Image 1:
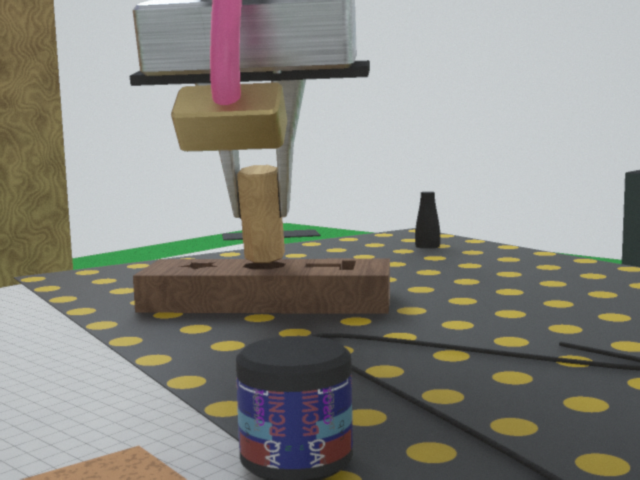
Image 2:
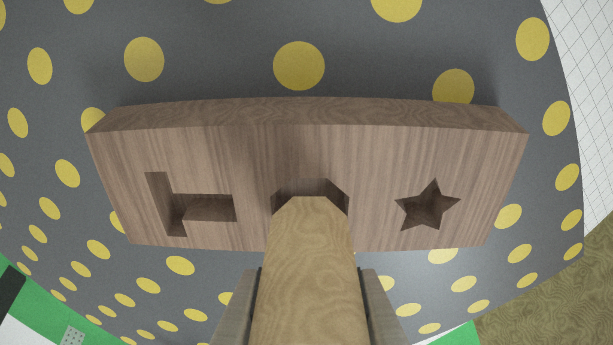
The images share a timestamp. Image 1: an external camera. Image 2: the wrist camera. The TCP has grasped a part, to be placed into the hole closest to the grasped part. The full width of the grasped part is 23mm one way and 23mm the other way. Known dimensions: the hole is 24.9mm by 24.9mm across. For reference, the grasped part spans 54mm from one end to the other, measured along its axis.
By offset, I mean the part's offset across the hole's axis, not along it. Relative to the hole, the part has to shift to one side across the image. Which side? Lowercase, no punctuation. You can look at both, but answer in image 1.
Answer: left
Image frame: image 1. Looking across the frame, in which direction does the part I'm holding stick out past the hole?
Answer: To the right.
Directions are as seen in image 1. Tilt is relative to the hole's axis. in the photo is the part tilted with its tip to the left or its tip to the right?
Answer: right
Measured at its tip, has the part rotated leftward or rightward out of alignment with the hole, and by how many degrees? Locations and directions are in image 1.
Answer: Rightward, 2°
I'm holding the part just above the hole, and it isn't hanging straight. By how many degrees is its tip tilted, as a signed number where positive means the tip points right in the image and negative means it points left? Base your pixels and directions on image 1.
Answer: 2°
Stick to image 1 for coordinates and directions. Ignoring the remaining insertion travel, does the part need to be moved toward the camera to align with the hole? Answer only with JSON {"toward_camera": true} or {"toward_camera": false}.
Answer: {"toward_camera": true}
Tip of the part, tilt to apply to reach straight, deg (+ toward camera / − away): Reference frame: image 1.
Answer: 10°
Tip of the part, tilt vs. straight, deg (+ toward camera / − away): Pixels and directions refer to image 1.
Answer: -10°
